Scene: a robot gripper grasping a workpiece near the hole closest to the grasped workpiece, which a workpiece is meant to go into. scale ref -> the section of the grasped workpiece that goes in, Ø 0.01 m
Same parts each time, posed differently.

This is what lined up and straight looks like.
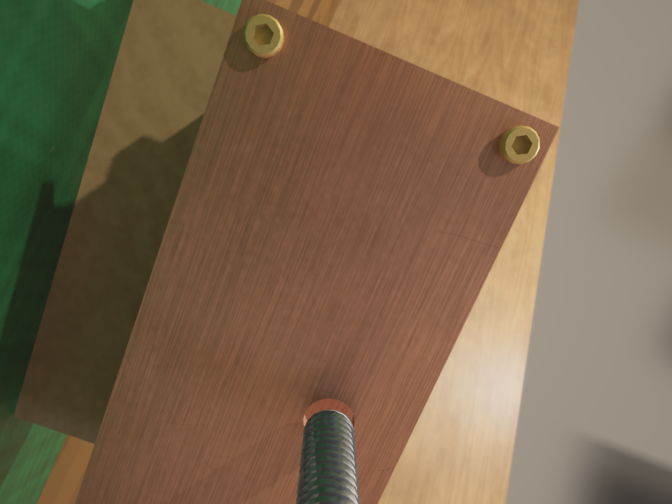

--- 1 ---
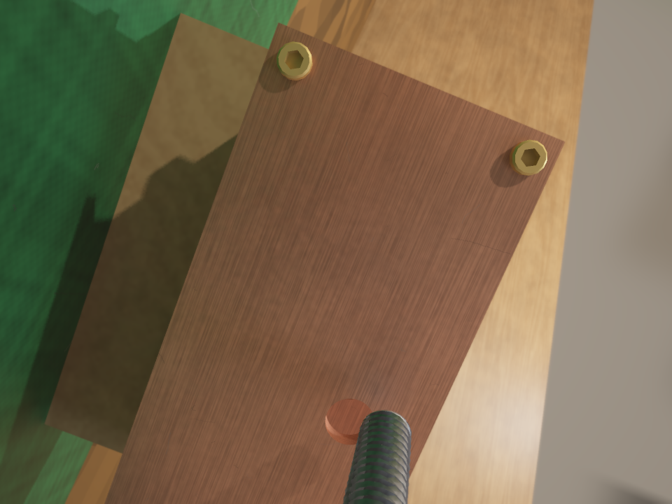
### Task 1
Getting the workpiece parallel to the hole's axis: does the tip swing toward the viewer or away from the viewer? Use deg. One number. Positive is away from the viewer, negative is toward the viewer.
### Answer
5

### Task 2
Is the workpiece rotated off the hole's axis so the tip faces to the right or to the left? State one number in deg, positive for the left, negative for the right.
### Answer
-10

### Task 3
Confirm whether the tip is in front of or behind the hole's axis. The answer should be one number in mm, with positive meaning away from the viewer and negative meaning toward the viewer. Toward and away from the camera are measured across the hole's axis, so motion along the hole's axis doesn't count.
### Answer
-1.7

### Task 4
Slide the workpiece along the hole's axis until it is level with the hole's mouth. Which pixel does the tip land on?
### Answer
(382, 411)

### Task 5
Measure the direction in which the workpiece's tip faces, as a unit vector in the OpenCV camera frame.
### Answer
[0.18, -0.23, 0.96]

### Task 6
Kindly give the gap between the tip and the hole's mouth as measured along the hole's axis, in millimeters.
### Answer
7.7 mm

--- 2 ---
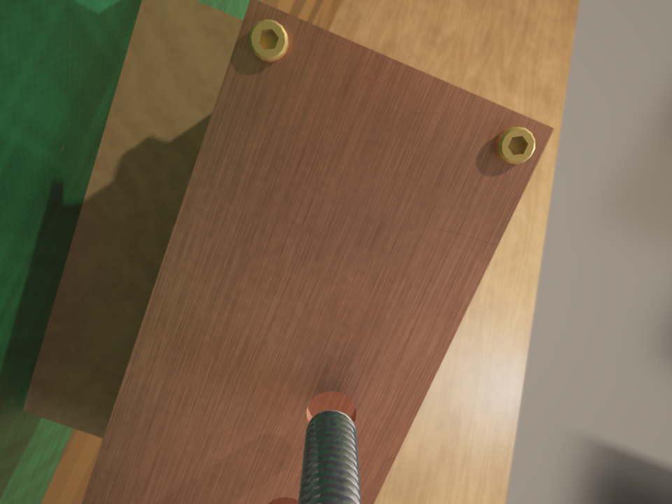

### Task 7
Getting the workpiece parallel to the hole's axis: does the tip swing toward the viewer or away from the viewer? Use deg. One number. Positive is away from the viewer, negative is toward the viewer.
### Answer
0

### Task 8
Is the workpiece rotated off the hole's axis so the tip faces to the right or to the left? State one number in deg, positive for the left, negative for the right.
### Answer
0

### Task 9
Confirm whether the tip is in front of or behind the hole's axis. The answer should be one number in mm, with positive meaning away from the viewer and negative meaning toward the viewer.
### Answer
0.0

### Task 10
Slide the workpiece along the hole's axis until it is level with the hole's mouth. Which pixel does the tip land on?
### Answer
(331, 414)

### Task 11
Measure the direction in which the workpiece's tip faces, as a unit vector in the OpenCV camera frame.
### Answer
[0.00, -0.21, 0.98]

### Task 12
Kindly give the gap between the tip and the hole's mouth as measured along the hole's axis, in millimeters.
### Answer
6.1 mm

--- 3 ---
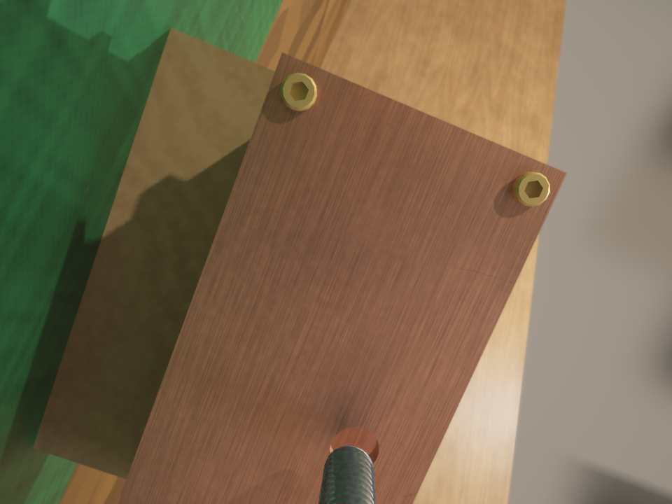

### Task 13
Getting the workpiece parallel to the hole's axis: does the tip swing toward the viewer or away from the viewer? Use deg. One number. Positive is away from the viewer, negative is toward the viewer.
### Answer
-6

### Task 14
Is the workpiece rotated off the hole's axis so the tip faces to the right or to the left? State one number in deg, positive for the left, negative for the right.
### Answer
-4

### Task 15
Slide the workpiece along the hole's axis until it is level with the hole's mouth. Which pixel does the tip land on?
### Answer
(347, 449)

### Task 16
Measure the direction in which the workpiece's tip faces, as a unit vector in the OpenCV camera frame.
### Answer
[0.05, -0.06, 1.00]

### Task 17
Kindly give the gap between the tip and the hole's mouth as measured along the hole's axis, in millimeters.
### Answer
6.3 mm

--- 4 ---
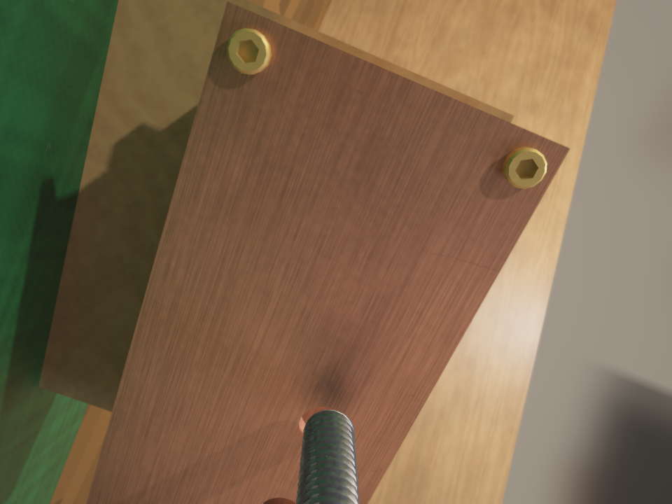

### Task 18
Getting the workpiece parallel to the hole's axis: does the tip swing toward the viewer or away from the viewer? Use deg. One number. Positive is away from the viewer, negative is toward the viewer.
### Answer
-8

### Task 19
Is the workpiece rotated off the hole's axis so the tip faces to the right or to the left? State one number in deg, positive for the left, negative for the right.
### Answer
2

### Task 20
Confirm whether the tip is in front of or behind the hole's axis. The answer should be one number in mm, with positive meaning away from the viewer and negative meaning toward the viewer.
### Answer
-3.8

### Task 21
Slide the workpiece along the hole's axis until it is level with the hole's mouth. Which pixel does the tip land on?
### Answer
(330, 412)

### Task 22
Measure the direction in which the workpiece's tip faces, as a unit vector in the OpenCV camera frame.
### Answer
[-0.01, -0.21, 0.98]

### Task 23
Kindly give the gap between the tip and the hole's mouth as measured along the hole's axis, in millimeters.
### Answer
5.2 mm

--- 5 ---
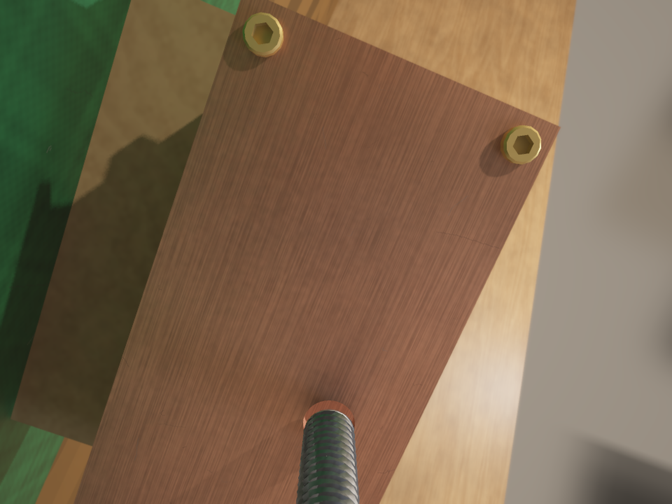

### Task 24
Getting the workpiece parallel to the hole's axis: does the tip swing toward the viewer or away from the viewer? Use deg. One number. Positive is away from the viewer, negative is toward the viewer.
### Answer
0

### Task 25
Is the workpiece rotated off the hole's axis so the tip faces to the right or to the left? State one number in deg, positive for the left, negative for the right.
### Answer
0

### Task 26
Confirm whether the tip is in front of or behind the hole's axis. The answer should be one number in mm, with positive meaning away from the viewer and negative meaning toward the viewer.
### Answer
0.0

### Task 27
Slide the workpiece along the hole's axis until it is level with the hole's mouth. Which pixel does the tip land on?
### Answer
(328, 424)

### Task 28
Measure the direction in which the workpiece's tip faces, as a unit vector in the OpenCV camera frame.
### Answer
[-0.01, -0.21, 0.98]

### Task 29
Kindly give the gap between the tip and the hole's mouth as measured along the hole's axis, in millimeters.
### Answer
2.2 mm
